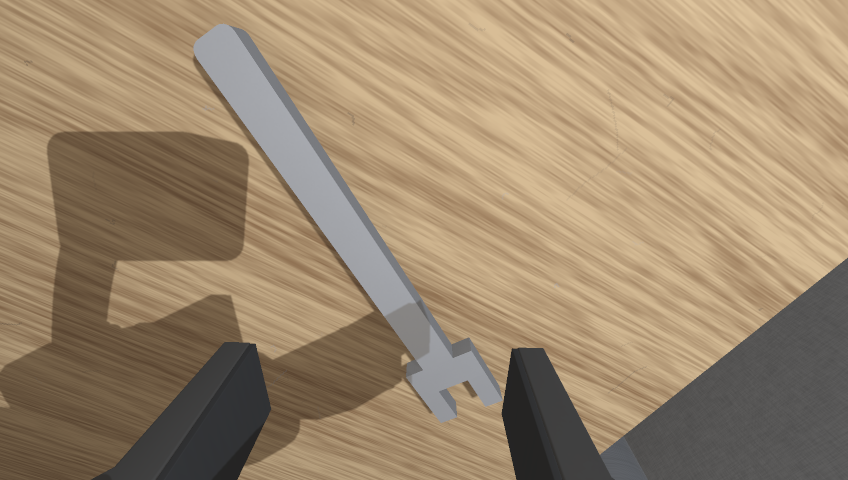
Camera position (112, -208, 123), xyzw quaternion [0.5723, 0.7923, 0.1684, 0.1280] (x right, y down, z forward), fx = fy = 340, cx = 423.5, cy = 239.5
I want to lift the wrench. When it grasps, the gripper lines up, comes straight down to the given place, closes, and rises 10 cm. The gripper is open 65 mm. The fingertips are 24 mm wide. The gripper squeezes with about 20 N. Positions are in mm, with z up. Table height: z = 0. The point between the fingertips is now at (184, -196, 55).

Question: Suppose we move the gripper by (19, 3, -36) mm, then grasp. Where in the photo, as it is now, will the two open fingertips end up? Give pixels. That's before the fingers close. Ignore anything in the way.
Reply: (307, 339) and (474, 342)

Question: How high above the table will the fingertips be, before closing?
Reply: 19 mm

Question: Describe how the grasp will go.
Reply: The fingers miss it, and close on air.

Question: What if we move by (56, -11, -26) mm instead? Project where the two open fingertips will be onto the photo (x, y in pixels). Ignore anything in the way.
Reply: (248, 417) and (410, 420)
